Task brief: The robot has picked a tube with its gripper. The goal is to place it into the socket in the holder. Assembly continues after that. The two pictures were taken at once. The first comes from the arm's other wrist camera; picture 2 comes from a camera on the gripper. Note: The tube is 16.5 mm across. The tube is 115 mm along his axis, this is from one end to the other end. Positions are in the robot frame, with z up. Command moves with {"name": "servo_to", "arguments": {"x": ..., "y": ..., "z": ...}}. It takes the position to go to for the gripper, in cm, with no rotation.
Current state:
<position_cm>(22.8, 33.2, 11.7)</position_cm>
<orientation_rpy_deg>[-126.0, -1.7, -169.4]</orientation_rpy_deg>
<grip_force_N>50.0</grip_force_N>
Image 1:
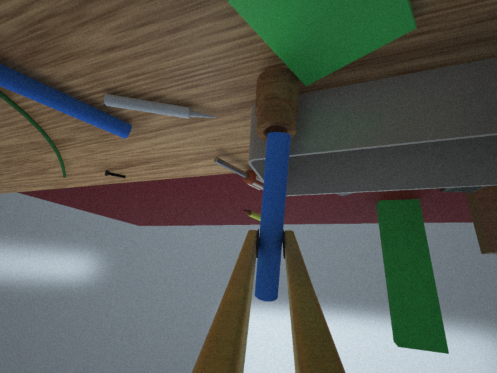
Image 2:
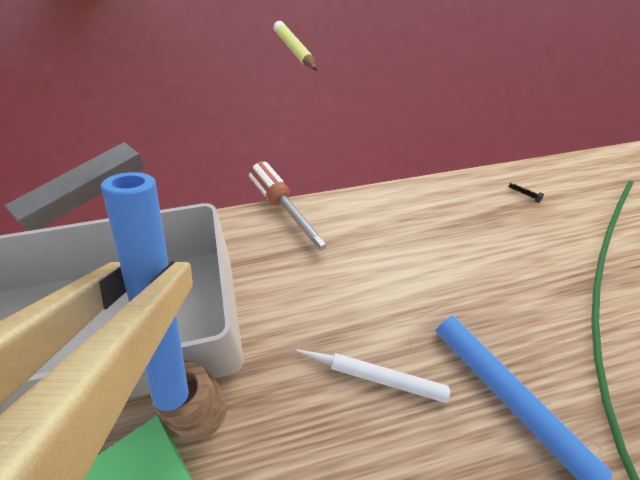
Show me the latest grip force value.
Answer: 50.0 N

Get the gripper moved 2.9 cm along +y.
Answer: {"name": "servo_to", "arguments": {"x": 22.8, "y": 36.1, "z": 11.7}}
